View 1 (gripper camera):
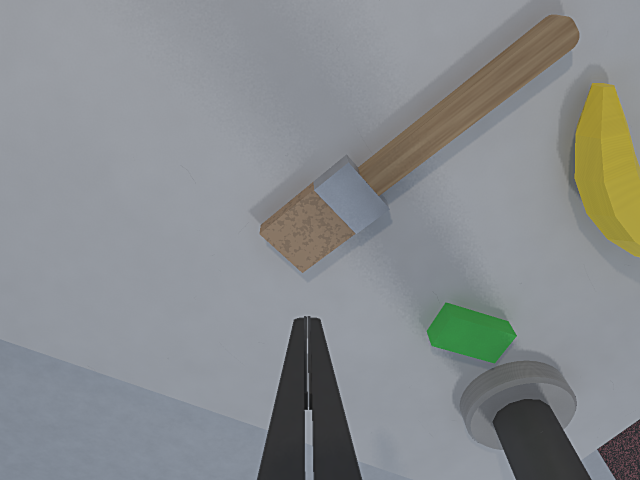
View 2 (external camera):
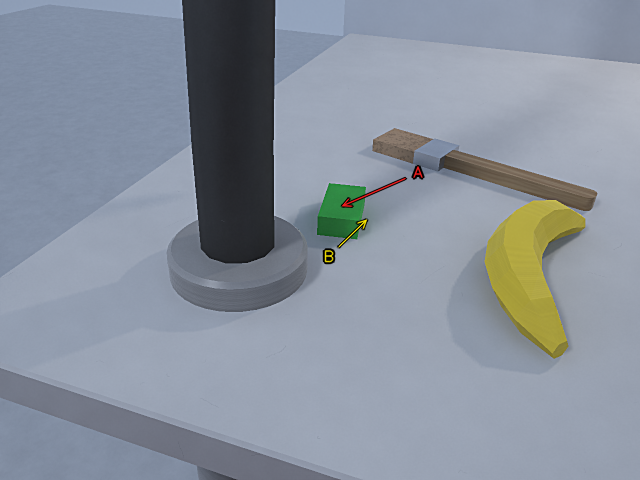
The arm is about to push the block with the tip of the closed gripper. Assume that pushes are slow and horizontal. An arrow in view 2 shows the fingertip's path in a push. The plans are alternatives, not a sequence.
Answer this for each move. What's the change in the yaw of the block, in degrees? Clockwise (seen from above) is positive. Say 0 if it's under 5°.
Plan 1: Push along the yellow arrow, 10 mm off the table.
-24
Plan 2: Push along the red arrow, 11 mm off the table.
-21
